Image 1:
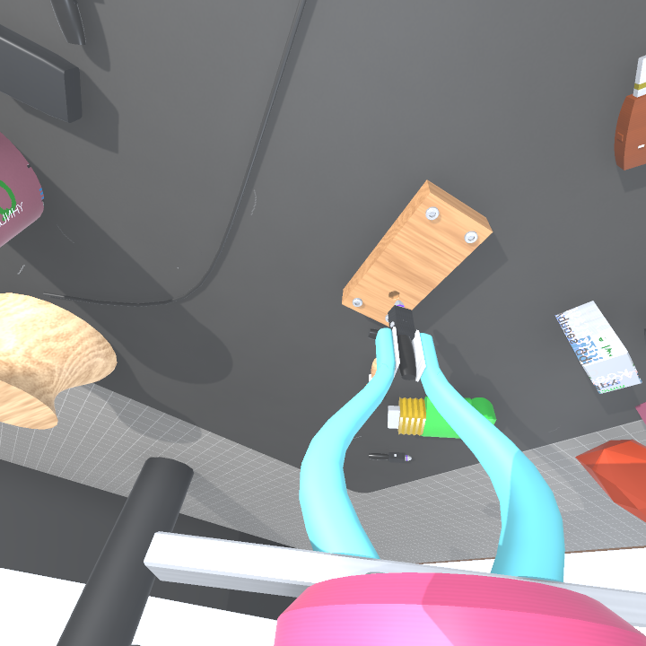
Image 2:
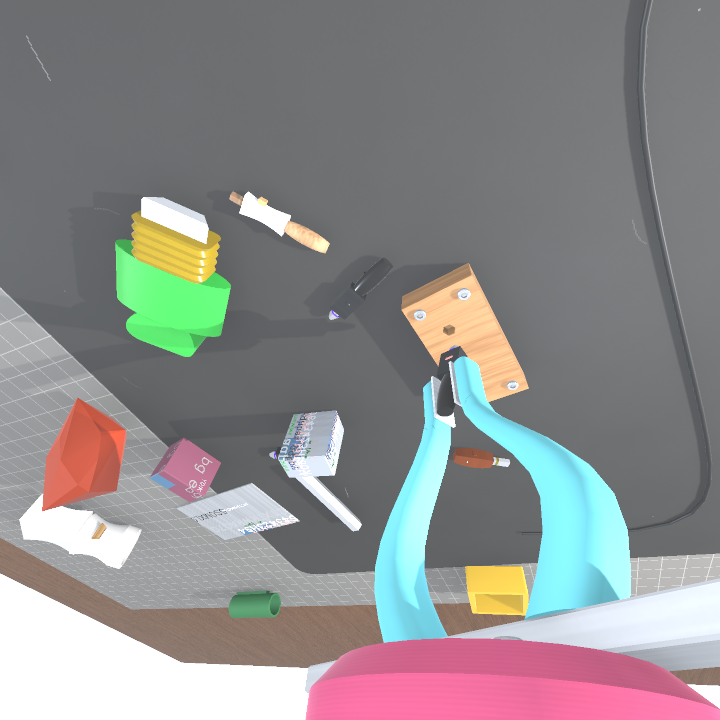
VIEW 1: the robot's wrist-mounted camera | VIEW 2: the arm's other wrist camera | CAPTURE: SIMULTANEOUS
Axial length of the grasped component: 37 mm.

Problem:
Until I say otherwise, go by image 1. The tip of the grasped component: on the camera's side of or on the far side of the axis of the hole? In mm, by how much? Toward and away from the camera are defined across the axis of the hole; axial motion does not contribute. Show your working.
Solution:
Image 1: tip at (398, 301), hole at (394, 295)
Image 2: tip at (455, 347), hole at (449, 330)
Let g be the gap along the axis, d the offset away from image 1's camera, and s the offset to the right in image 1
s ≈ 1.6 mm
In image 1 it looks 2.8 mm out along the axis: 0.64 g + 0.76 d - 0.01 s = 2.8
In image 2 it looks 6.9 mm out along the axis: 0.55 g - 0.43 d + 0.71 s = 6.9
Solving: g = 8.1 mm, d = -3.1 mm
Answer: 3.1 mm to the camera's side

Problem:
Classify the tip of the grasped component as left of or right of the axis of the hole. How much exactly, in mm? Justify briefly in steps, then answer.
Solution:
Tip at (398, 301), hole at (394, 295)
Gap along the axis ≈ 8.0 mm
Pushed straight in, it lands at (397, 289)
Its miss has a component of 3.7 px right
Scale that way ≈ 2.26 px/mm
Offset = 3.7 / 2.26 = 1.6 mm
Answer: 1.6 mm right

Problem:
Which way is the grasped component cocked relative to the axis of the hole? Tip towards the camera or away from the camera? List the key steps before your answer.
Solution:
If it were straight, the grasped component would be seen about 41° from end-on
It's seen about 50° from end-on
Its tail end leans 50 - 41 = 9° away from the camera, so its tip points towards the camera
Answer: towards

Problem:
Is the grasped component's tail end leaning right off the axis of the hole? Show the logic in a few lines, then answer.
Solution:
Tip at (398, 301)
30 mm back along its center line: (406, 361)
If it were straight, that would be at (401, 354)
The difference has a component of 4.8 px right
At about 2.74 px/mm, that's 4.8 / 2.74 = 1.8 mm
Its tail end leans asin(1.8 / 30) = 3° that way, so its tip points left
Answer: yes
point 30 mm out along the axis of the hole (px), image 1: (396, 344)
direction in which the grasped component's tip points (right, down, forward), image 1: [0.03, -0.81, 0.59]
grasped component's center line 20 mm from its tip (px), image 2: (450, 379)
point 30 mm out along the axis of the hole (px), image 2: (454, 377)
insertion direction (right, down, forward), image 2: [0.12, -0.62, 0.78]
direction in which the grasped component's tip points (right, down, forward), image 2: [0.28, -0.60, 0.75]
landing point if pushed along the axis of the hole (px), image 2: (453, 335)
